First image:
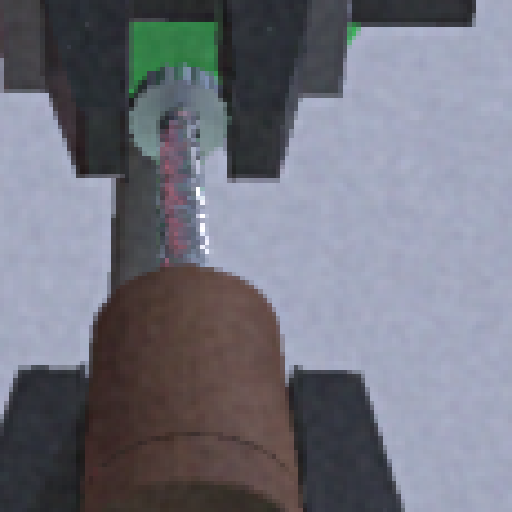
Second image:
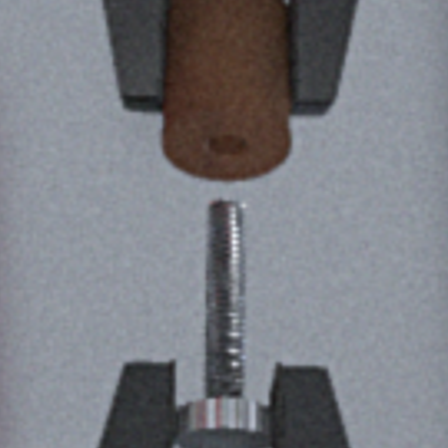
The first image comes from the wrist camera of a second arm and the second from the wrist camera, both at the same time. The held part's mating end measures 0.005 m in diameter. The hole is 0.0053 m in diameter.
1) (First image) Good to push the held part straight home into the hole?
Yes. It's lined up and straight, so slide it straight in.
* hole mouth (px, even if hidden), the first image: (185, 340)
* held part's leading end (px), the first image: (184, 277)
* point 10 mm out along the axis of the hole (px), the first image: (183, 274)
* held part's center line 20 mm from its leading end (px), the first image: (180, 166)
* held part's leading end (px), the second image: (225, 206)
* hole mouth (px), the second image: (226, 147)
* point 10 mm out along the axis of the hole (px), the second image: (225, 209)
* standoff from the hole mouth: 9.5 mm
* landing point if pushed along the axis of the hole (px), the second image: (226, 147)
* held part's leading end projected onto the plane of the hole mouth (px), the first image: (186, 340)
